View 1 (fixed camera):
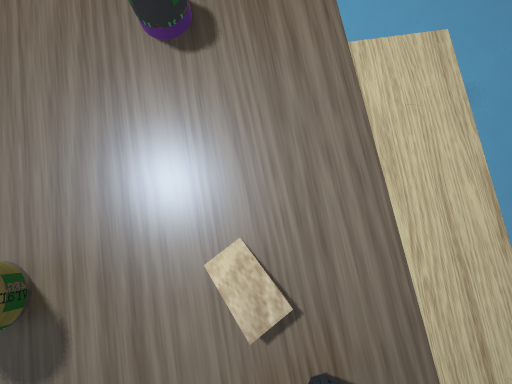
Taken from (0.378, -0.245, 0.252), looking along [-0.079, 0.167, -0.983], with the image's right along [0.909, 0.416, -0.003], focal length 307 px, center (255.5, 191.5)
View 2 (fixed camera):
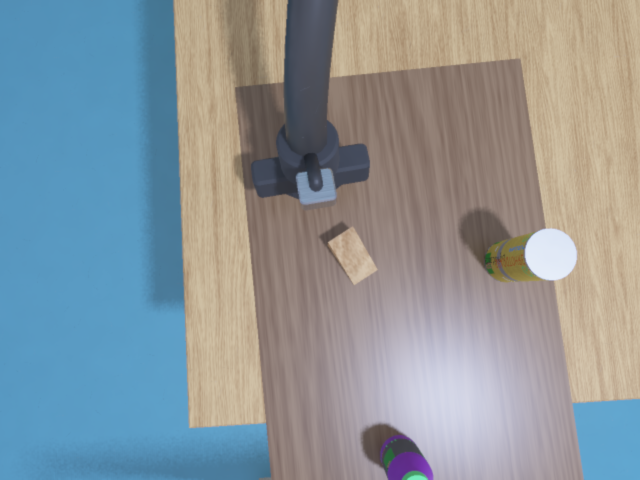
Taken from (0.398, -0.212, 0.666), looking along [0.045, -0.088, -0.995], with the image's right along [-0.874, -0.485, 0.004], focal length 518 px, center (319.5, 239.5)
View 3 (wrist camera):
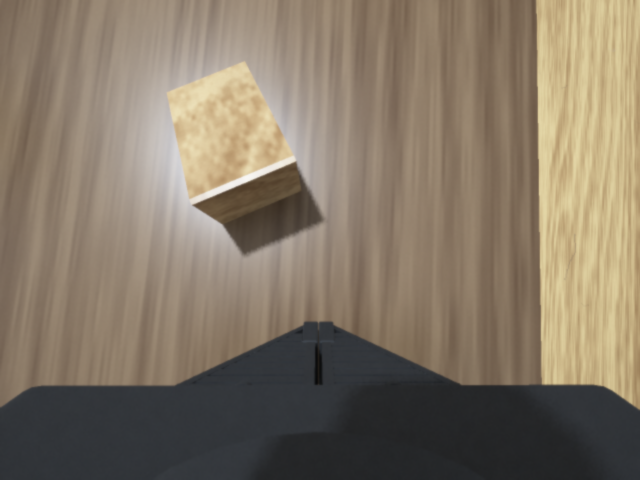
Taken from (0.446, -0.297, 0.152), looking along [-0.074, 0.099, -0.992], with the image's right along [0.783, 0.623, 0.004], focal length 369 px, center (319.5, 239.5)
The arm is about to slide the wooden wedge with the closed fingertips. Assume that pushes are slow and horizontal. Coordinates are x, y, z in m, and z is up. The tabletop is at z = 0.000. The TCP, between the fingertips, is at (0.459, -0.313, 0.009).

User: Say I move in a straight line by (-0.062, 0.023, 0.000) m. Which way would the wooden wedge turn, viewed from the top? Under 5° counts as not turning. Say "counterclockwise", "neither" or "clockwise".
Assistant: clockwise

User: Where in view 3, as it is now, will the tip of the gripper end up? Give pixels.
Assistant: (233, 195)

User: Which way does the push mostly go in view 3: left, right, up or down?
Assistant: up

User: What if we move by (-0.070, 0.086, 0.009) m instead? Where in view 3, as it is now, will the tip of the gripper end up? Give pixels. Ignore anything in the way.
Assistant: (315, 54)

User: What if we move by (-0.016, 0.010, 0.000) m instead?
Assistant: (302, 293)
